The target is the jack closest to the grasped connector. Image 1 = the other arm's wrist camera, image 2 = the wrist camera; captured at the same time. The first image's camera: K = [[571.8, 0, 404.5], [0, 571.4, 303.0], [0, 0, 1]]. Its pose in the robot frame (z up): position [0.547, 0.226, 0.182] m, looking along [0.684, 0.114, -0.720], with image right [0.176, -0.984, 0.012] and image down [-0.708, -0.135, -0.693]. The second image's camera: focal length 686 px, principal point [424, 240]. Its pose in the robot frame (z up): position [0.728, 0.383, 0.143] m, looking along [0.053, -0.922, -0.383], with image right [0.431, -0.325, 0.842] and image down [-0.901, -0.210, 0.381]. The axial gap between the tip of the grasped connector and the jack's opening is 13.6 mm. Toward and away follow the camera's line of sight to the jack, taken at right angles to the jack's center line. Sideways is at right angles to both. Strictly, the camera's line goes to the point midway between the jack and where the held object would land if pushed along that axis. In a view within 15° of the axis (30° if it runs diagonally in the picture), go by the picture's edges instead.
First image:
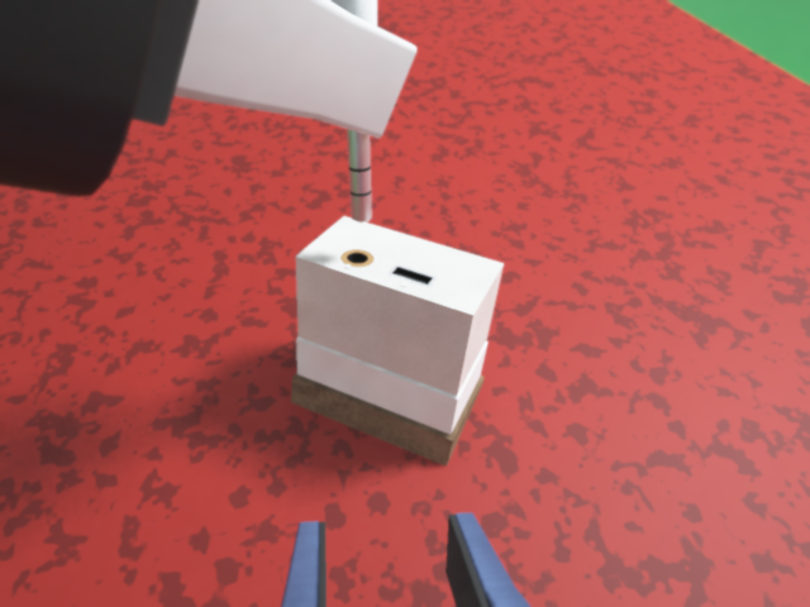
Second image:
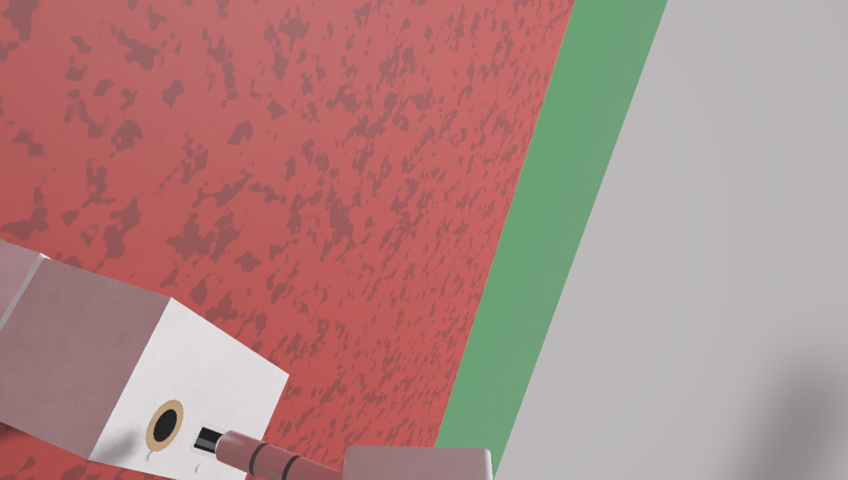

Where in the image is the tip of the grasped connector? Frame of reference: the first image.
[361, 219]
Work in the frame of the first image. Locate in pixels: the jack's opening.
[357, 258]
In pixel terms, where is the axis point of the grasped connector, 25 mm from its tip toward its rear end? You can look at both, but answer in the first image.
[358, 139]
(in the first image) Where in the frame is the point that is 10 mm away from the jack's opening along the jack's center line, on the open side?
[358, 230]
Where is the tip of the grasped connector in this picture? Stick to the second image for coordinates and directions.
[223, 444]
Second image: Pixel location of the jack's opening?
[165, 425]
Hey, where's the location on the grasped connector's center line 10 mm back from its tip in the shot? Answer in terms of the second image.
[264, 460]
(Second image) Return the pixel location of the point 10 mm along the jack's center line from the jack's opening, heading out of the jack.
[205, 441]
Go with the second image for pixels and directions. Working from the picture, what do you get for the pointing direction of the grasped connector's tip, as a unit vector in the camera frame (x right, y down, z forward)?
[-0.90, -0.19, 0.40]
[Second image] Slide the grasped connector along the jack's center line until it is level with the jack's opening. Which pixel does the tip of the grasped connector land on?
[168, 422]
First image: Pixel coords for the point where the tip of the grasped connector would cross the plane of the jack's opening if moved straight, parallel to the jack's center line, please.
[359, 257]
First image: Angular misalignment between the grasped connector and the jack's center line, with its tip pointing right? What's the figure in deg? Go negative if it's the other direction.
+4
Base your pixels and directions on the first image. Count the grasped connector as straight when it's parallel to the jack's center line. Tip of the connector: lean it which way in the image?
Left
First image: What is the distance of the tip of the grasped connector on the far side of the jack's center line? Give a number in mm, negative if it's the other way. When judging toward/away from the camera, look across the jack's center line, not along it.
+0.4
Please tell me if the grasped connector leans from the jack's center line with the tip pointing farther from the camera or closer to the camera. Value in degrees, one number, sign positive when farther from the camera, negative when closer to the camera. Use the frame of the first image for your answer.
-2
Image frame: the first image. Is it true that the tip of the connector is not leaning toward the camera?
No
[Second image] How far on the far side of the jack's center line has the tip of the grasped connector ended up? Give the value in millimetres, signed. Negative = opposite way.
+0.5
